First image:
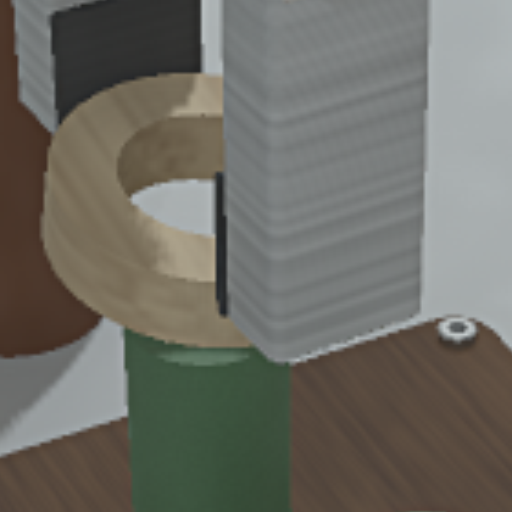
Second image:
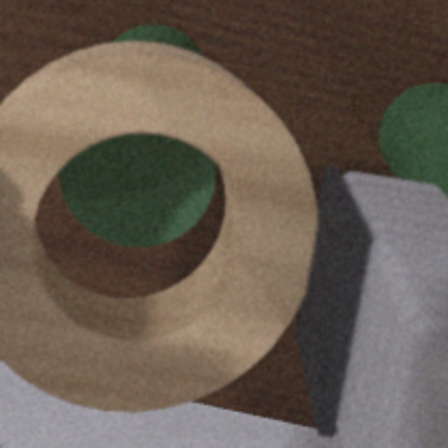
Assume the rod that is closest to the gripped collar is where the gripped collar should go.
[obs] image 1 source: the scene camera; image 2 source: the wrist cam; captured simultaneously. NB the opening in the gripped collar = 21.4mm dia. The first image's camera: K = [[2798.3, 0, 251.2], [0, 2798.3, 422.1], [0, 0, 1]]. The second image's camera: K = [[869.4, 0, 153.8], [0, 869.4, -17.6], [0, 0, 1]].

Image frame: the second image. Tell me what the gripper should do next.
Swing the gripped collar's tail end 8.5° left and 4.1° farther from the camera, pivoting on its leading end. Then slide it straight on.
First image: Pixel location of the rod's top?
[206, 314]
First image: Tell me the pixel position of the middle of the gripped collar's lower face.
[203, 240]
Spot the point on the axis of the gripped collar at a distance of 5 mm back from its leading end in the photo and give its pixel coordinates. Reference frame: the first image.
[208, 205]
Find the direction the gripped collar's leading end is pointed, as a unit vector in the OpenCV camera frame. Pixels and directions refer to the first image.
[-0.12, 0.72, 0.69]
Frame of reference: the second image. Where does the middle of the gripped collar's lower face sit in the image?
[131, 204]
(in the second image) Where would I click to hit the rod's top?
[137, 172]
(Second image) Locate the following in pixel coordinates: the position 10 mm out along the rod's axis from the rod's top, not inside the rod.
[131, 203]
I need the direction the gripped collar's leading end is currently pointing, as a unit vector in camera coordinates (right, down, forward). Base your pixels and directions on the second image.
[-0.11, -0.08, 0.99]
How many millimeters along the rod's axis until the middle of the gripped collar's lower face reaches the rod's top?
10 mm
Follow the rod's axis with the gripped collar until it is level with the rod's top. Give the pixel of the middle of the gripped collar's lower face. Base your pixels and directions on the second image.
[137, 172]
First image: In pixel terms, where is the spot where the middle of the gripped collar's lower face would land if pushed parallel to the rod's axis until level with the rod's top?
[206, 314]
